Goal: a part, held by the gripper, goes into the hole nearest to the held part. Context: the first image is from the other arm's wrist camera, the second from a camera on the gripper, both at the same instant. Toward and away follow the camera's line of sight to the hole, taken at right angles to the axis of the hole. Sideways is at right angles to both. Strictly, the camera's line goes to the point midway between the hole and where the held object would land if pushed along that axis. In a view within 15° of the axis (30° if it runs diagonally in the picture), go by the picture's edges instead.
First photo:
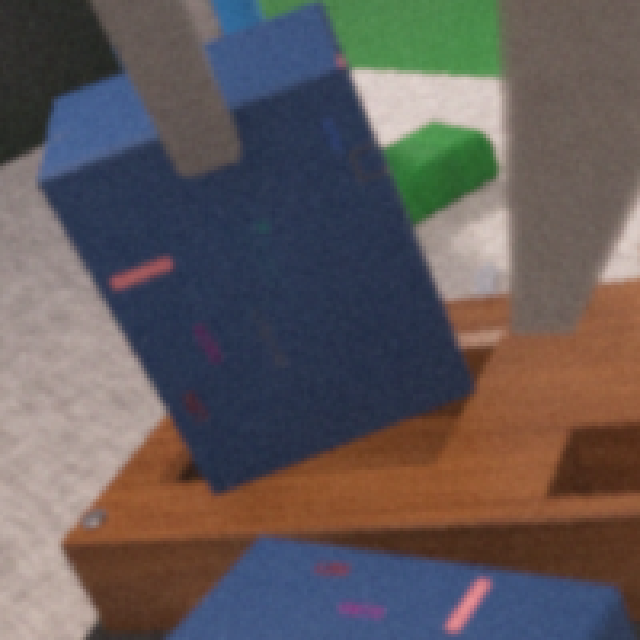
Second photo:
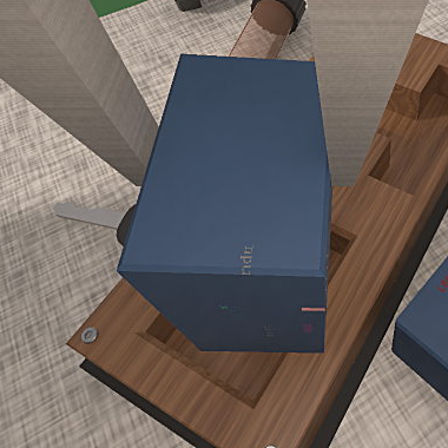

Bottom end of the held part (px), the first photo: [337, 394]
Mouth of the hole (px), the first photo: [334, 404]
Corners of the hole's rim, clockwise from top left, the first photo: [257, 359], [494, 335], [429, 459], [166, 478]
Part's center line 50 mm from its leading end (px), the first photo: [236, 182]
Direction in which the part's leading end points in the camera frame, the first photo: [0.28, 0.81, 0.51]
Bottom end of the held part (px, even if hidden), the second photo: [273, 268]
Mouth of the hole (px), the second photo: [252, 281]
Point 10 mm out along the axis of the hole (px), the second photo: [245, 269]
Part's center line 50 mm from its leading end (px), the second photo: [254, 195]
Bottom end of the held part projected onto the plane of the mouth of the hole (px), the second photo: [276, 275]
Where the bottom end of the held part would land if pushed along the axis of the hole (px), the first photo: [348, 419]
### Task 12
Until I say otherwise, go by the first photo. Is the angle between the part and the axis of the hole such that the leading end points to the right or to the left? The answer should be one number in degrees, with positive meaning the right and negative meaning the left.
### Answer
3
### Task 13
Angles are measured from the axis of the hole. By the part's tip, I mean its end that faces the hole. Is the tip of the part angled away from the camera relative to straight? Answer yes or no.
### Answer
yes
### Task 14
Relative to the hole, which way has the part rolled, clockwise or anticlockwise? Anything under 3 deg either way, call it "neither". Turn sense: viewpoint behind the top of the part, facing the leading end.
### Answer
Anticlockwise
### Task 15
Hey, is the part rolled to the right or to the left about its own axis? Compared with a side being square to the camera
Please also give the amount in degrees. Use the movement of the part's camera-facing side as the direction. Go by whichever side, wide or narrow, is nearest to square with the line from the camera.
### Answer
Left, 8 deg
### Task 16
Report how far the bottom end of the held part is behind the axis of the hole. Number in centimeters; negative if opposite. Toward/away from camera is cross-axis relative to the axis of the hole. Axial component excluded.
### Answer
-0.79
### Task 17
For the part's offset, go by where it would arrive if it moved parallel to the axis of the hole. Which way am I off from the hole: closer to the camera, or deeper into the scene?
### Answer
Closer to the camera.
